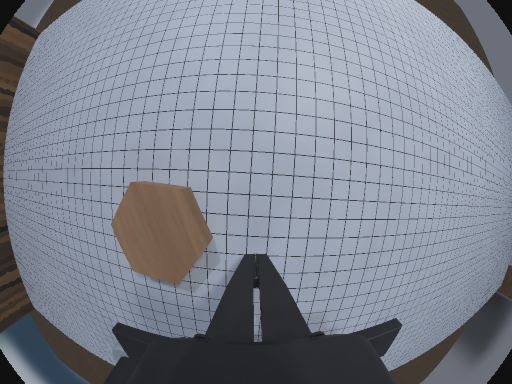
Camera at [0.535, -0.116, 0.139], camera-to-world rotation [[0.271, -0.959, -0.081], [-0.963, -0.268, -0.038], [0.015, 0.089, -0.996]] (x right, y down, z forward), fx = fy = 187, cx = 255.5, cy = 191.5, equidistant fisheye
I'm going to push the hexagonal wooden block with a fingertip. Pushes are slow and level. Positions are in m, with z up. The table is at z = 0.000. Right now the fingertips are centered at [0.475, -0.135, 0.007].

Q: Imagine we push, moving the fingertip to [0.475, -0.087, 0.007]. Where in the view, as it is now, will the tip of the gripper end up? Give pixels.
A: [195, 241]

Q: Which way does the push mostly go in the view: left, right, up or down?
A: left

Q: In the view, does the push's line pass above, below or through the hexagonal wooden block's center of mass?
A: Through it

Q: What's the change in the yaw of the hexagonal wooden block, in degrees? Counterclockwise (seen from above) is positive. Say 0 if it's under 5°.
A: 0
